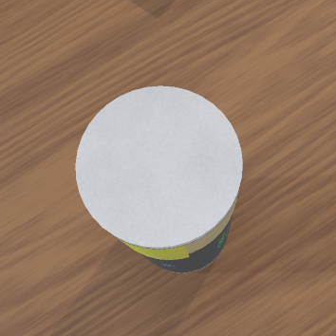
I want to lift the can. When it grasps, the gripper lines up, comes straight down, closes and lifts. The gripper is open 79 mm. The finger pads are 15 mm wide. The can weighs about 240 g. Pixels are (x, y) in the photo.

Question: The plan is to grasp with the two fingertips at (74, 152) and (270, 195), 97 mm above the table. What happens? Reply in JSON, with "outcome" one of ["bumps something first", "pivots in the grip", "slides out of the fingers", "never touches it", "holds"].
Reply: {"outcome": "holds"}
